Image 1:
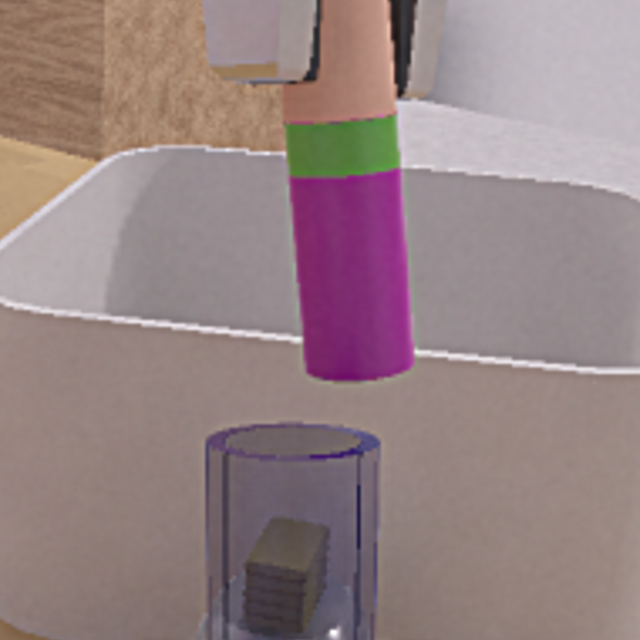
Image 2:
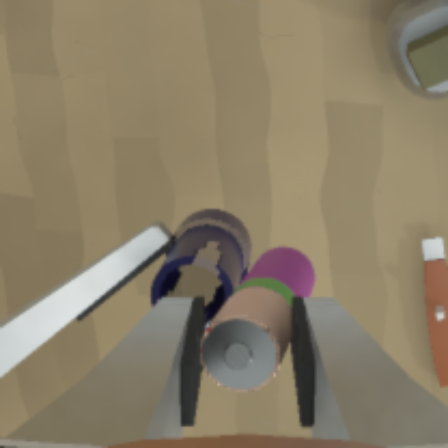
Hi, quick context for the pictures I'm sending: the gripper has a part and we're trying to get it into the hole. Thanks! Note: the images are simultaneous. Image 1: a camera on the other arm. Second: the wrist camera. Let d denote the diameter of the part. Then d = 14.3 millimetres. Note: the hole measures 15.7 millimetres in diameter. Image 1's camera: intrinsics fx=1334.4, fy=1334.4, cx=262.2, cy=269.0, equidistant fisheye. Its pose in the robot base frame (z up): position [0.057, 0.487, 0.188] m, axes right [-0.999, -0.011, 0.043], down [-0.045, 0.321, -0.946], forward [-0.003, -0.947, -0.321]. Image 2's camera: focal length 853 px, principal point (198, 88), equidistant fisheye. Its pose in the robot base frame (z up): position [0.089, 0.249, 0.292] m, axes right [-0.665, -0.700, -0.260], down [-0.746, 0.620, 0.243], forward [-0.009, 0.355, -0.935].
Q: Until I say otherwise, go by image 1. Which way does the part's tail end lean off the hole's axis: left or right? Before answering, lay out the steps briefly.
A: Tip at (359, 368)
30 mm back along its center line: (341, 136)
If it were straight, that would be at (362, 135)
The difference has a component of 20.5 px left
At about 7.91 px/mm, that's 20.5 / 7.91 = 2.6 mm
Its tail end leans asin(2.6 / 30) = 5° that way, so its tip points right
So: left
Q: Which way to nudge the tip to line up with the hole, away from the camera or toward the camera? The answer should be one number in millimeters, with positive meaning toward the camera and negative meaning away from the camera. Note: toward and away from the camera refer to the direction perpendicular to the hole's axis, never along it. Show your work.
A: Image 1: tip at (359, 368), hole at (292, 440)
Image 2: tip at (284, 276), hole at (192, 296)
Let g be the gap along the axis, d the offset away from image 1's camera, and s the offset to the right in image 1
s ≈ 8.1 mm
In image 1 it looks 9.4 mm out along the axis: 0.98 g + 0.21 d - 0.01 s = 9.4
In image 2 it looks -11.8 mm out along the axis: 0.32 g - 0.82 d + 0.48 s = -11.8
Solving: g = 5.1 mm, d = 21.1 mm
So: 21.1
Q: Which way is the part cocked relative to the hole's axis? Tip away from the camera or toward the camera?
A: away
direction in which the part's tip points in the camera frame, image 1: [0.09, 0.98, 0.19]
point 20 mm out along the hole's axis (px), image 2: (181, 324)
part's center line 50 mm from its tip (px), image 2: (238, 354)
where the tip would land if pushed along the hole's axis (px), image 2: (284, 270)
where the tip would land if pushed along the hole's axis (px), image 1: (359, 407)
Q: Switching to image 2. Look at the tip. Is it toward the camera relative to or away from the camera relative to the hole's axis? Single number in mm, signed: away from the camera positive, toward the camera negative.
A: -11.3
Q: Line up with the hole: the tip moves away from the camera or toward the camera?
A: away
